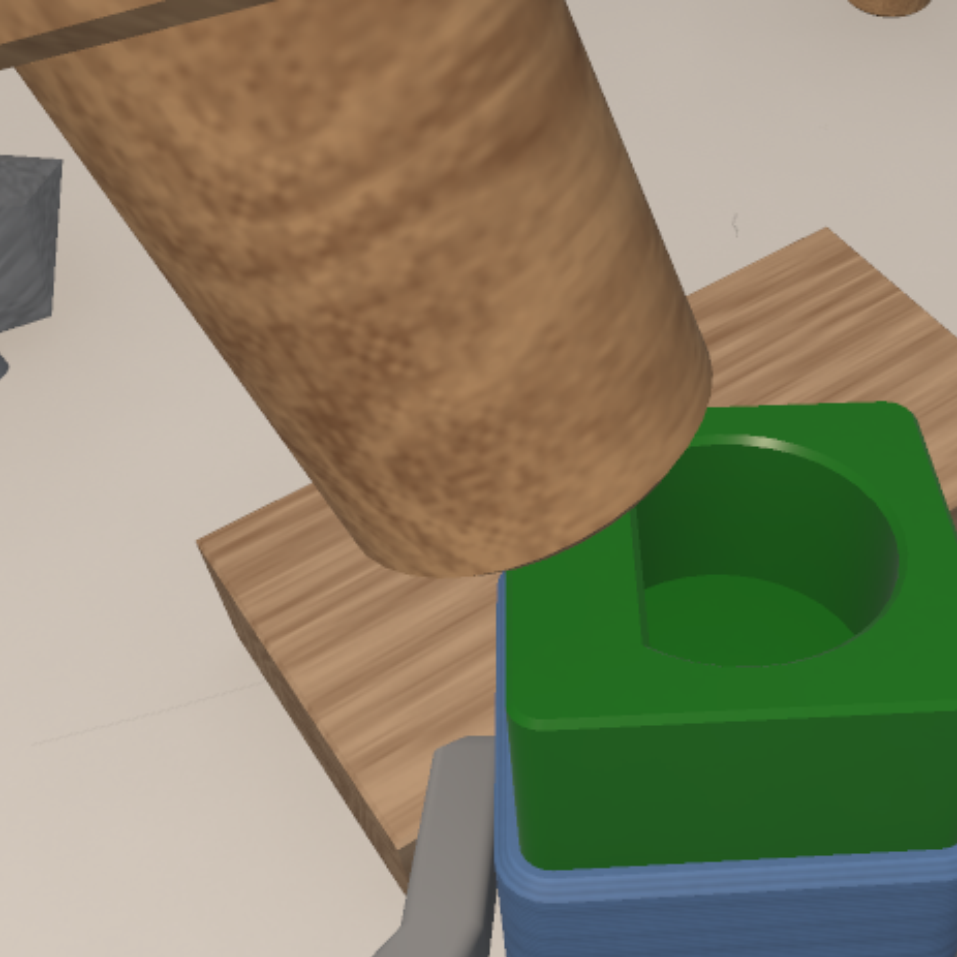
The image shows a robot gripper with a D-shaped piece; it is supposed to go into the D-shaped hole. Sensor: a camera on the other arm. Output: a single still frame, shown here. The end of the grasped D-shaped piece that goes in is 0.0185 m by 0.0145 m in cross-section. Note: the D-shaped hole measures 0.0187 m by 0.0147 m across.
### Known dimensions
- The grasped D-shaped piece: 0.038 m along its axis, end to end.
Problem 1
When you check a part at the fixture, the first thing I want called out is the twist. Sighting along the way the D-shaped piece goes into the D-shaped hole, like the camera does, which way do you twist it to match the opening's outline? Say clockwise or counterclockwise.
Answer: counterclockwise

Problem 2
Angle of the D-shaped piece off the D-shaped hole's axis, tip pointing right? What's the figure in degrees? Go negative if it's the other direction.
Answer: 20.9

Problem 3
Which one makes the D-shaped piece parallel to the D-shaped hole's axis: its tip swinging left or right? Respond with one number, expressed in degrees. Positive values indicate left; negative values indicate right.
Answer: 20.9

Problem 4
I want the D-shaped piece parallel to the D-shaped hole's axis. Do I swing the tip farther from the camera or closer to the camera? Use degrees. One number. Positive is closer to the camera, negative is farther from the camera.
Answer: 1.0

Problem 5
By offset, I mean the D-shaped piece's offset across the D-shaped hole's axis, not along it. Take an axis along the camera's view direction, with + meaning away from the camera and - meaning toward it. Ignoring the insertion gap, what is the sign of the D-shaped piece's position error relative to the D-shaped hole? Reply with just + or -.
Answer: -

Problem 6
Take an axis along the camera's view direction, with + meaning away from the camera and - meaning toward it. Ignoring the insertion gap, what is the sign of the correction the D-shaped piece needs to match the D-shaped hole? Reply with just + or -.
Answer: +

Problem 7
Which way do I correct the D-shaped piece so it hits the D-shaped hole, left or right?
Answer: right

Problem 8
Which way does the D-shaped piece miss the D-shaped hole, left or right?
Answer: left

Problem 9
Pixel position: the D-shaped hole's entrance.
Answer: (734, 540)

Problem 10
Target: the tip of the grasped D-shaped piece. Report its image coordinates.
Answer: (530, 442)

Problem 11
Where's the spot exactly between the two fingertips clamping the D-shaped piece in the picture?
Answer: (342, 103)

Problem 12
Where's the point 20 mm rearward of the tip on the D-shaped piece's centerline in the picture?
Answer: (308, 42)

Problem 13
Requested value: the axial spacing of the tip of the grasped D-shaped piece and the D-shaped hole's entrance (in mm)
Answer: 13 mm

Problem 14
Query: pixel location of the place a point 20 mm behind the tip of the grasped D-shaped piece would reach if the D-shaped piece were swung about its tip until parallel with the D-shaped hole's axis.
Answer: (501, 4)

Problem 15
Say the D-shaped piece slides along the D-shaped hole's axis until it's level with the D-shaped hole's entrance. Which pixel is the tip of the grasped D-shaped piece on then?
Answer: (542, 629)
